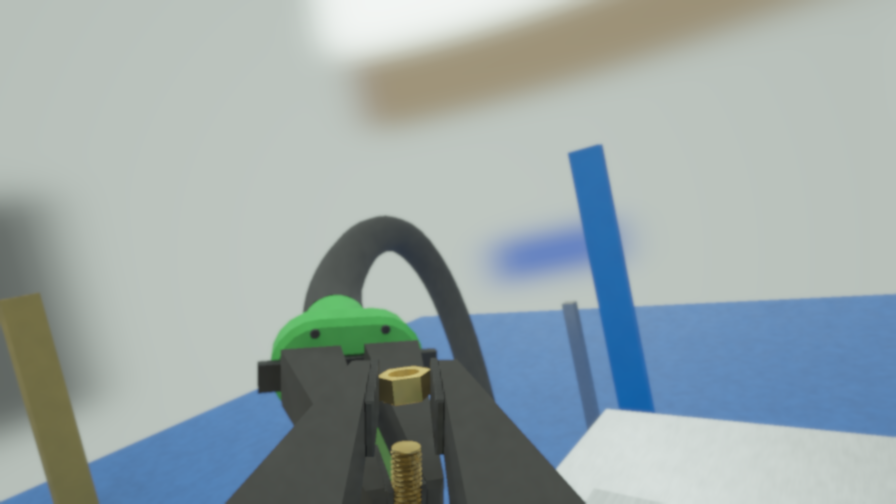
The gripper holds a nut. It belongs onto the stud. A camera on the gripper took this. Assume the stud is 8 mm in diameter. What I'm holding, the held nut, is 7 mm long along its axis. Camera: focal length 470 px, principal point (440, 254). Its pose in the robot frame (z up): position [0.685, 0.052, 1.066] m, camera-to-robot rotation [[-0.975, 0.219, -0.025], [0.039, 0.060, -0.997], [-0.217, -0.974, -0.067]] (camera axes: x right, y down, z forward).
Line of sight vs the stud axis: 69 degrees

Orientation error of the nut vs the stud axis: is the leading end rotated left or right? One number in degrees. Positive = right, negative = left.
6

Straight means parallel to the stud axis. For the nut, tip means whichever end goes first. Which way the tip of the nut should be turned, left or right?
It should be turned to the left.
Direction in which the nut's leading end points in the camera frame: [0.10, 1.00, -0.01]

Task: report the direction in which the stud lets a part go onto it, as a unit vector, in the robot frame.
[0.22, 0.08, -0.97]
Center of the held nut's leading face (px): (406, 397)
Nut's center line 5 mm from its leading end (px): (404, 379)
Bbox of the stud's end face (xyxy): [391, 440, 421, 452]
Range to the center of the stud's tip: 13.3 cm

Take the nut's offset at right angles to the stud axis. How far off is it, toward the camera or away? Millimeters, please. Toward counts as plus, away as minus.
-6.6 mm

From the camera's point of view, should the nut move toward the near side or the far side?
Toward the near side.
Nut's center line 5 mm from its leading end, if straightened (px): (406, 379)
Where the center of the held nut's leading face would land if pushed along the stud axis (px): (406, 437)
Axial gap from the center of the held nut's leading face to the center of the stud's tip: 0.0109 m
